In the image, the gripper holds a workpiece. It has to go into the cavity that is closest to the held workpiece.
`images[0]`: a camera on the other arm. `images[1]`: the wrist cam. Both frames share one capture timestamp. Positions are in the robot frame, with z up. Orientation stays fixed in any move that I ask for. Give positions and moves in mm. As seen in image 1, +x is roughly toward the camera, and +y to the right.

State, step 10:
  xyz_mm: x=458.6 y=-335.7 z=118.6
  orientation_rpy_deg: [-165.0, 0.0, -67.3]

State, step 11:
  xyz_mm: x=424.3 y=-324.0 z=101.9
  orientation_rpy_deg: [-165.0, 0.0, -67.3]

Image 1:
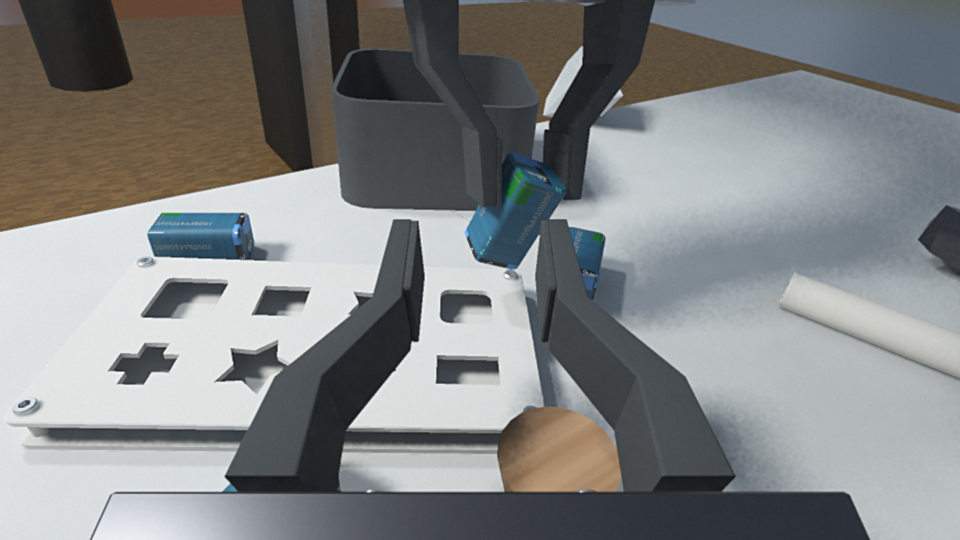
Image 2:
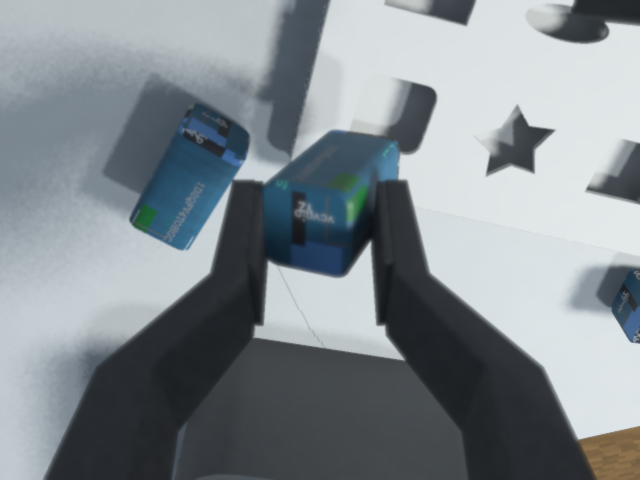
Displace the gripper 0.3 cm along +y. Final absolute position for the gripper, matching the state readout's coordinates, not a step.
x=424.3 y=-321.0 z=101.9
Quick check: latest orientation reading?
[-165.0, 0.0, -67.3]
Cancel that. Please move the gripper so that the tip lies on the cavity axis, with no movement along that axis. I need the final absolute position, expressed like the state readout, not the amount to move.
x=433.9 y=-331.1 z=101.9
